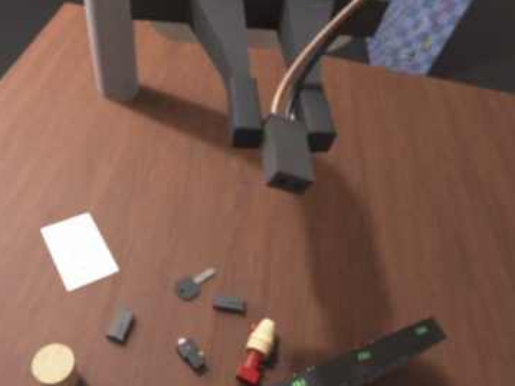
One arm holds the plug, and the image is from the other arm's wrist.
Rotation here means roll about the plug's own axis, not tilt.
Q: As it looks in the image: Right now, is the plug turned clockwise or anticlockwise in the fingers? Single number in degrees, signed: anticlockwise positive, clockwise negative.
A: -17

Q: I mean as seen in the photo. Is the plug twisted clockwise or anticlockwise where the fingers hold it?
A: clockwise
